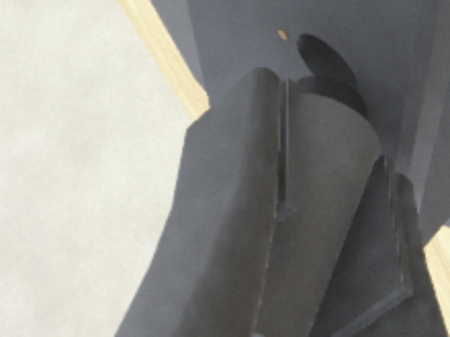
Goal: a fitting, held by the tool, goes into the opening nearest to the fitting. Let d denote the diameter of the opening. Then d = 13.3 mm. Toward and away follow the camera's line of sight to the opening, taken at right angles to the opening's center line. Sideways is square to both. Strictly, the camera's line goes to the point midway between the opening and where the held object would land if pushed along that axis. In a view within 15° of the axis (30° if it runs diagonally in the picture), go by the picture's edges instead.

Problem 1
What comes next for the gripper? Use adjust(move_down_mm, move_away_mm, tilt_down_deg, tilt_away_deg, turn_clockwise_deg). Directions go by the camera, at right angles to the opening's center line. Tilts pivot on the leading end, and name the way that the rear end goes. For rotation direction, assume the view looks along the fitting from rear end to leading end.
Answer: adjust(-3.9, -2.2, -22, 17, 0)
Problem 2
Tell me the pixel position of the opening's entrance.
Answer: [327, 66]
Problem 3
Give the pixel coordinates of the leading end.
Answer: [328, 100]
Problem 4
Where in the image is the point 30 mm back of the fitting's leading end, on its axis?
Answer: [270, 275]
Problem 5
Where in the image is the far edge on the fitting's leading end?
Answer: [314, 118]
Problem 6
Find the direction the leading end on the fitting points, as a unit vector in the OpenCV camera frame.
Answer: [0.28, -0.67, 0.69]
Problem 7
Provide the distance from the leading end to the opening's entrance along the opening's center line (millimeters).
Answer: 3 mm
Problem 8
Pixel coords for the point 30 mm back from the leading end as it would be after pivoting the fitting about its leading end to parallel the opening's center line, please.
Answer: [188, 237]
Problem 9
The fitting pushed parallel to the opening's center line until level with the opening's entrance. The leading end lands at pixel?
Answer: [340, 88]
